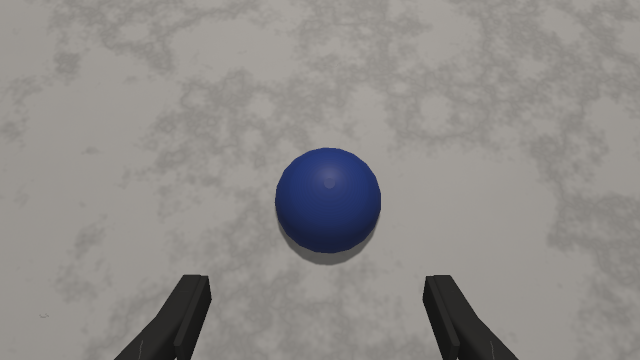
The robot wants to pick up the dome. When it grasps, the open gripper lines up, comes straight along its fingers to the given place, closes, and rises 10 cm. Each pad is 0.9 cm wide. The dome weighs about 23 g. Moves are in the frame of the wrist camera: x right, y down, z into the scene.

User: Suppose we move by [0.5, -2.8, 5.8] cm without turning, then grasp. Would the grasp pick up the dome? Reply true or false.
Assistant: false

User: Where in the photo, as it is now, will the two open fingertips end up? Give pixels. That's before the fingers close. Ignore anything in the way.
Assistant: [258, 187] and [399, 187]

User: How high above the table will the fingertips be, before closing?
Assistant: 2.2 cm
